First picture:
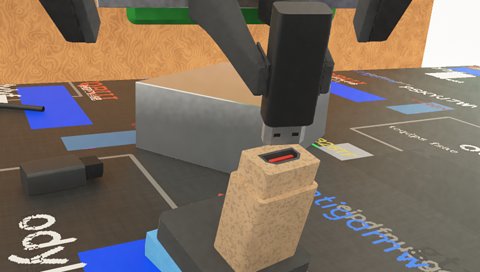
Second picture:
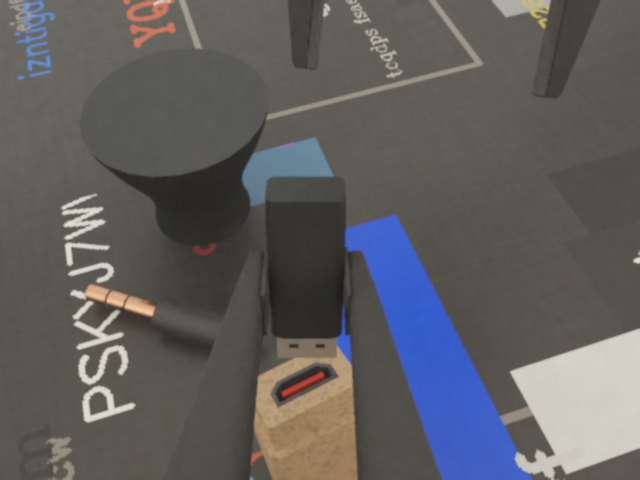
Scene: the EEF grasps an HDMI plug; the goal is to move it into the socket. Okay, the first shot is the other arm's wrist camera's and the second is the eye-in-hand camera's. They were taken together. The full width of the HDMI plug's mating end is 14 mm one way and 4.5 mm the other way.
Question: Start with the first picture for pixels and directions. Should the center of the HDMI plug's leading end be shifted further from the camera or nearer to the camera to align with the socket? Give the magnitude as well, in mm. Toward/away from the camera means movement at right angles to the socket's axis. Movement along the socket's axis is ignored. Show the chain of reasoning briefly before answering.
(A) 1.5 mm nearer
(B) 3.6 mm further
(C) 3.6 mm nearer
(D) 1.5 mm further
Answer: The first picture: tip at x=282, y=141, socket at x=281, y=156
The second picture: tip at x=307, y=351, socket at x=302, y=381
Let g be the gap along the axis, d the offset away from the first picture's camera, and s the offset to the right in the first picture
s ≈ -1.1 mm
In the first picture it looks 4.9 mm out along the axis: 0.87 g + 0.49 d = 4.9
In the second picture it looks 6.5 mm out along the axis: 0.61 g - 0.64 d + 0.47 s = 6.5
Solving: g = 7.7 mm, d = -3.6 mm
Answer: B
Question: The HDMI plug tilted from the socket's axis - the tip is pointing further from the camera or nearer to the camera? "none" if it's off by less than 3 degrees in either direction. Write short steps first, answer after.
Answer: If it were straight, the HDMI plug would be seen about 63° from end-on
It's seen about 55° from end-on
Its back end leans 63 - 55 = 8° nearer to the camera, so its tip points further from the camera
Answer: Further
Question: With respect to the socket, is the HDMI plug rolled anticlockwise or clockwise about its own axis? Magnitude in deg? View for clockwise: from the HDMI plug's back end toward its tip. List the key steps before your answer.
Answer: Across its tip, its midline runs from x=262, y=142 to x=302, y=140
Matched to the socket, that would run from x=266, y=147 to x=298, y=135
So it's rolled about 26° clockwise
Answer: 26 degrees clockwise
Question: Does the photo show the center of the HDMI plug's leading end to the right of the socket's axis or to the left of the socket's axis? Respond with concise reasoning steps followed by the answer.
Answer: Tip at x=282, y=141, socket at x=281, y=156
Gap along the axis ≈ 7.7 mm
Pushed straight in, it lands at x=277, y=160
Its miss has a component of 3.1 px to the left
Scale that way ≈ 2.9 px/mm
Offset = 3.1 / 2.9 = 1.1 mm
Answer: Left
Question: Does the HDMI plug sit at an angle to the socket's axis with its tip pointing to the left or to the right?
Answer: Right
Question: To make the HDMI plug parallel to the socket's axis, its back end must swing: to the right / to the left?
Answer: Right
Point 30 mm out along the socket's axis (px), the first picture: x=304, y=77
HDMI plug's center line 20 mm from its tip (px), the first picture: x=290, y=89
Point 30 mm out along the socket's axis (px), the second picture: x=279, y=297
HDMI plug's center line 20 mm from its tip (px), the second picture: x=306, y=288
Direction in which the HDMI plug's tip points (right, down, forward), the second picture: [0.00, 0.80, 0.60]
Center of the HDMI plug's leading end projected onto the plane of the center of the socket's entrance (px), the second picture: x=312, y=371
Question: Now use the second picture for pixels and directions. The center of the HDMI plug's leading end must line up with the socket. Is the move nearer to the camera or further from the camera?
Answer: Nearer
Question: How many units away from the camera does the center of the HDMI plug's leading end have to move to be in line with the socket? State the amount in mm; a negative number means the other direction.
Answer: -2.3
